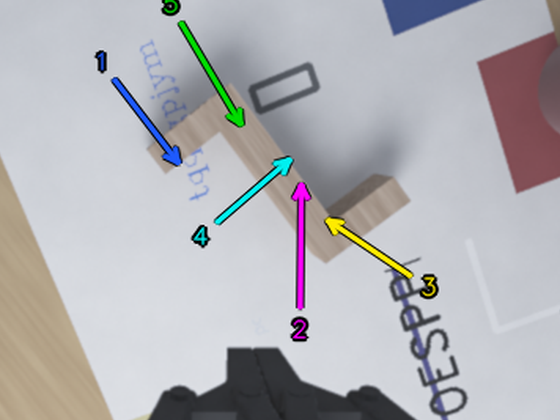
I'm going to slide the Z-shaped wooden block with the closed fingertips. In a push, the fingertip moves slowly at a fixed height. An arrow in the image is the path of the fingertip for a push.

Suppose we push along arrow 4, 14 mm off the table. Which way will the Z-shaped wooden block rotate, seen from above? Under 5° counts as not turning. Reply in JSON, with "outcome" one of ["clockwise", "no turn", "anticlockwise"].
{"outcome": "no turn"}
